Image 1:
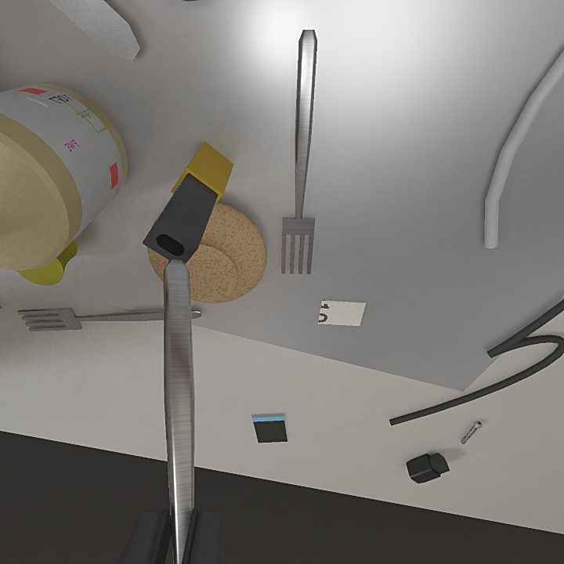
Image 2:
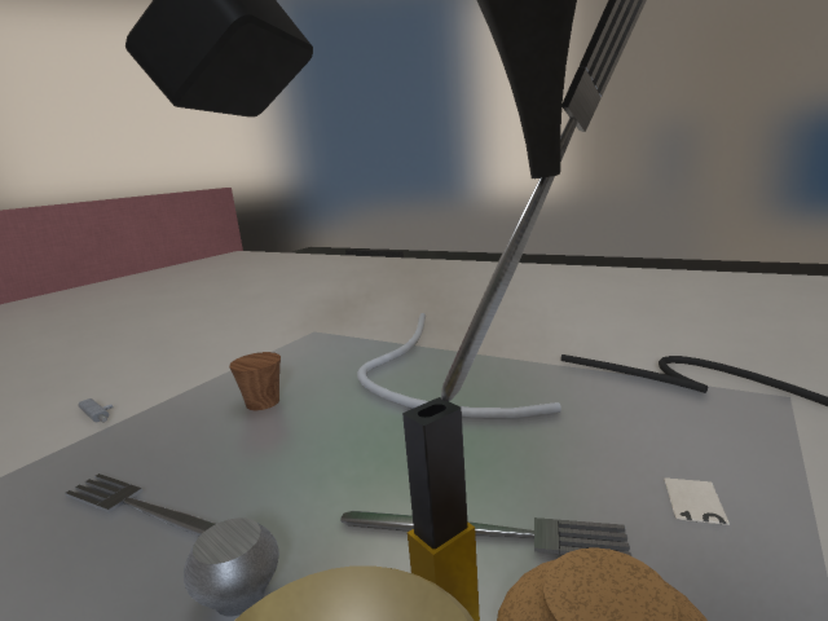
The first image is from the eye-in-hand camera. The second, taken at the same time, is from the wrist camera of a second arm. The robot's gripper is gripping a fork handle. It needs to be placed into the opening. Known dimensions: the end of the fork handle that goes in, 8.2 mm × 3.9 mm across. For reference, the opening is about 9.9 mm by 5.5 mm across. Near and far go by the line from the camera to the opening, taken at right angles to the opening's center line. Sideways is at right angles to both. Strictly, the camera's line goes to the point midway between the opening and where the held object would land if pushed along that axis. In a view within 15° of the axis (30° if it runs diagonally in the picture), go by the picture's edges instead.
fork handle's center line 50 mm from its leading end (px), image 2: (515, 248)
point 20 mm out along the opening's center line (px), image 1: (152, 280)
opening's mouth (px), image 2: (432, 410)
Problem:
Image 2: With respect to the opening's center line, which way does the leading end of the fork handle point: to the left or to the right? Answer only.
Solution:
left
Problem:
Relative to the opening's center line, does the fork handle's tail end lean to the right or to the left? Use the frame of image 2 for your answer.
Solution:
right
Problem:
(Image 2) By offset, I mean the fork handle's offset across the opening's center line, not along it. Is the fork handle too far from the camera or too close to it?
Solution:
Too far from the camera, by 1.0 mm.
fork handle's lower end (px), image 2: (446, 398)
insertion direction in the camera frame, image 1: [0.01, -0.59, 0.81]
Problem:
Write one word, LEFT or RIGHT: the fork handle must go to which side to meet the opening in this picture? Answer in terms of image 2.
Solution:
LEFT
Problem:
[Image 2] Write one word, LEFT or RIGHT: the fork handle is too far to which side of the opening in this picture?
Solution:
RIGHT
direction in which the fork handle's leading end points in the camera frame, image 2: [-0.39, 0.90, 0.20]
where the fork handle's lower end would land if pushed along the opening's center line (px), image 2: (446, 408)
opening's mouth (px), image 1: (170, 245)
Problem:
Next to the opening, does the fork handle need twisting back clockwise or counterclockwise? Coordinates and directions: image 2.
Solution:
clockwise
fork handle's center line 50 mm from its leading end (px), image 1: (180, 421)
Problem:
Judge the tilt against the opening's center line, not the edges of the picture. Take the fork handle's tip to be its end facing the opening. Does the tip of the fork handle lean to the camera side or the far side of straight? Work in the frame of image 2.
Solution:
It leans to the camera side, by 5°.
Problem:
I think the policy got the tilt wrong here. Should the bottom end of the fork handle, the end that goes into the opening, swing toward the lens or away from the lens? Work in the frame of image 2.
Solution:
away
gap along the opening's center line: 0.31 cm
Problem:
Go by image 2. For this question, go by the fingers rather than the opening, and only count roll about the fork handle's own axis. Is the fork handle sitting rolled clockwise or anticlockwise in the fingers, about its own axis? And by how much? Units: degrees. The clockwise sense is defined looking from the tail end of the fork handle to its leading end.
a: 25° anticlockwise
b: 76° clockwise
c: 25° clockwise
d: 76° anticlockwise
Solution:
c
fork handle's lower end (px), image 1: (176, 261)
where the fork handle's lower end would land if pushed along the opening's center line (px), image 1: (178, 256)
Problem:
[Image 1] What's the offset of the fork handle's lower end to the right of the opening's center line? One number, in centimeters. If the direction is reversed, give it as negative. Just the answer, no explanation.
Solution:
0.39
